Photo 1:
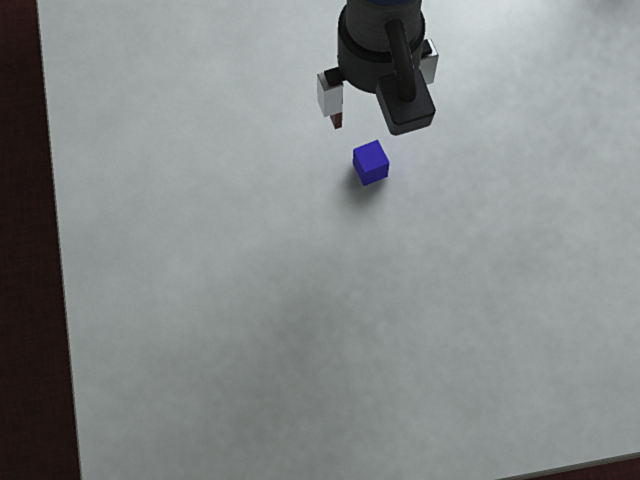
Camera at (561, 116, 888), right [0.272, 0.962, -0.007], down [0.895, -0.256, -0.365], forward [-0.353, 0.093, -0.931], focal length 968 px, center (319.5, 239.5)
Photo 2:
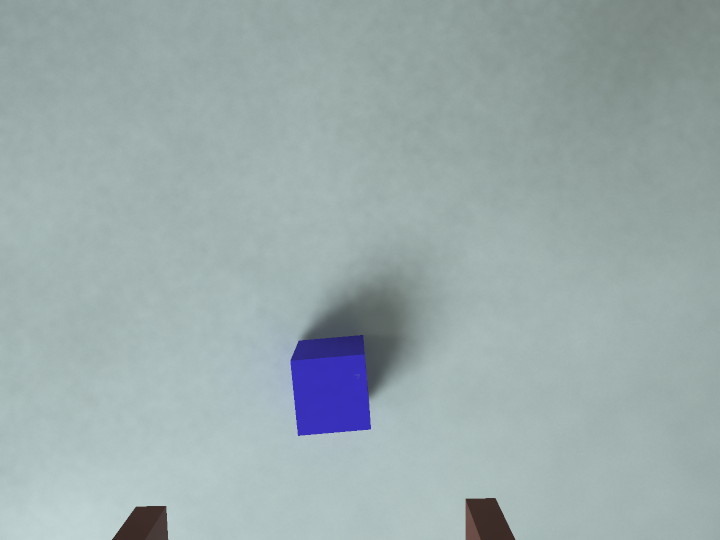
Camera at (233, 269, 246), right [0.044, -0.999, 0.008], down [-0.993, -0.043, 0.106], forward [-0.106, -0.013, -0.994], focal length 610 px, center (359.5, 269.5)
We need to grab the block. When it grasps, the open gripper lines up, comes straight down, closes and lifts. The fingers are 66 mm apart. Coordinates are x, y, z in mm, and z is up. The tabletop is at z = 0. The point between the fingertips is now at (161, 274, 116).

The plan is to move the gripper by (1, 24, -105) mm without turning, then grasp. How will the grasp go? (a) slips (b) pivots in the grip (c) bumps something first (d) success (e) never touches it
c

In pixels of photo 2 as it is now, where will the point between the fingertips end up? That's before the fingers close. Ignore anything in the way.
(273, 381)
